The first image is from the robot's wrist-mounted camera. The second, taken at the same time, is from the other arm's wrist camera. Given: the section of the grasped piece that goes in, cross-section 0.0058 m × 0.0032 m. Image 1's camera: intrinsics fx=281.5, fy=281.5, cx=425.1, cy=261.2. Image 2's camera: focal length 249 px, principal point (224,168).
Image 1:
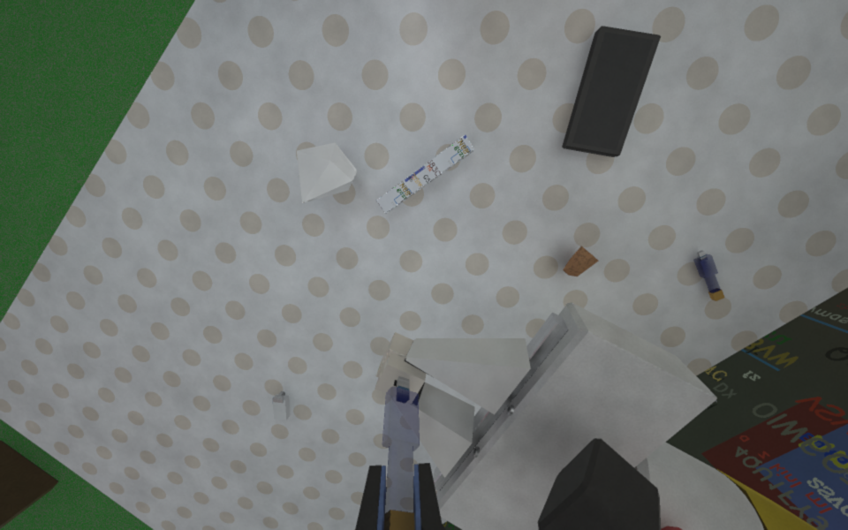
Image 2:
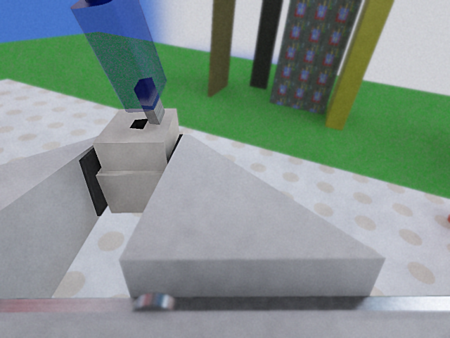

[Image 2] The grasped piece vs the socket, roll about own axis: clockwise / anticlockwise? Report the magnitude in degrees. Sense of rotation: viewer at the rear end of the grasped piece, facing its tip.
6° clockwise
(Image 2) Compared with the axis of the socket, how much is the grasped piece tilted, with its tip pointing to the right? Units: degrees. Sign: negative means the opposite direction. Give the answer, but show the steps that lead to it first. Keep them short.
Tip at (157,118)
20 mm back along its center line: (126,45)
If it were straight, that would be at (142,38)
The difference has a component of 17.6 px to the left
At about 4.65 px/mm, that's 17.6 / 4.65 = 3.8 mm
Its rear end leans asin(3.8 / 20) = 11° that way, so its tip points to the right
=> 11
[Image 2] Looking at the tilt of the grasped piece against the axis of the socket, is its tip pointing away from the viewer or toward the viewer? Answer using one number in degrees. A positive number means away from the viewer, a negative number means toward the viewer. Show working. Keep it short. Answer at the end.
If it were straight, the grasped piece would be seen about 65° from end-on
It's seen about 56° from end-on
Its rear end leans 65 - 56 = 9° toward the viewer, so its tip points away from the viewer
=> 9
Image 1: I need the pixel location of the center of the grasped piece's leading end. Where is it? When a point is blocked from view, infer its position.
(402,379)
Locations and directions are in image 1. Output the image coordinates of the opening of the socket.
(399,384)
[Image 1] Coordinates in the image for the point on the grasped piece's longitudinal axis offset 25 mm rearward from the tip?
(401,433)
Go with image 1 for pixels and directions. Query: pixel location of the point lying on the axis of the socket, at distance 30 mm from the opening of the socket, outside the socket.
(385,441)
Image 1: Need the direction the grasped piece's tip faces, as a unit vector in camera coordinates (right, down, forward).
[-0.05, -0.54, 0.84]
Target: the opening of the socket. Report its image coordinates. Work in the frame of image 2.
(139,123)
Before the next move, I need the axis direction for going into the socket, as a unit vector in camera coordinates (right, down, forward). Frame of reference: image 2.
[0.01, 0.80, 0.60]
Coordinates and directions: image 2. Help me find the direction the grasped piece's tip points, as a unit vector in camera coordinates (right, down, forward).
[0.14, 0.64, 0.76]
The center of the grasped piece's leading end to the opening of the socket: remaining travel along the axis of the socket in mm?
1.4 mm
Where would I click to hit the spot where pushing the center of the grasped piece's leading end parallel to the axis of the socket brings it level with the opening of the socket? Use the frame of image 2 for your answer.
(158,123)
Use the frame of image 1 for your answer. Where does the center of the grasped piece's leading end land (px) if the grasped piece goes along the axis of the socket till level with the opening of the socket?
(403,377)
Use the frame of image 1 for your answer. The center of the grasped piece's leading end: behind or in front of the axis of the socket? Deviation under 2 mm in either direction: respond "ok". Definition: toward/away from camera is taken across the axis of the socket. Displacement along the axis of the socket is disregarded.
In front
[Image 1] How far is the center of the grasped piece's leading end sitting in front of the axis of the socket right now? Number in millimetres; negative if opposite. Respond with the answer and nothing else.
5.3
